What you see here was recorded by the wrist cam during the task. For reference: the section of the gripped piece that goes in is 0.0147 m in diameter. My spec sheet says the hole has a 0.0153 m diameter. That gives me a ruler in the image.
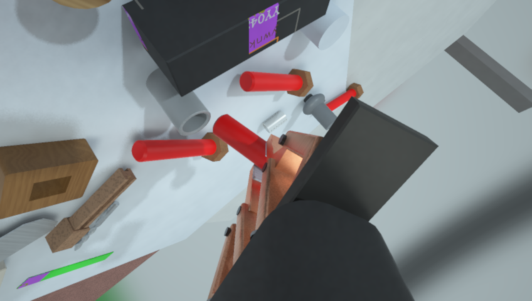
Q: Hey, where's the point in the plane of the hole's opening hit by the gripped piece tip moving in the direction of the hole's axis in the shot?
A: (217, 120)
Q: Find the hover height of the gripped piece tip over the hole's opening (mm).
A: 1.6
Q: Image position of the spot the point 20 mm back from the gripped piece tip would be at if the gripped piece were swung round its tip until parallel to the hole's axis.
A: (238, 147)
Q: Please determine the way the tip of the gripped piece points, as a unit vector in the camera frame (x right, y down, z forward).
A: [-0.80, -0.57, 0.20]
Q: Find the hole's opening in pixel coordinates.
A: (195, 124)
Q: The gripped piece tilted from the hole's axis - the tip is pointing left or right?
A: left
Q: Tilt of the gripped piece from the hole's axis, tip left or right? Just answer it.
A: left
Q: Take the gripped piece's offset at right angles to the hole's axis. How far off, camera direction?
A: 12.9 mm too far from the camera.
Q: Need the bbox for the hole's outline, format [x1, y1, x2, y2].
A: [183, 114, 207, 133]
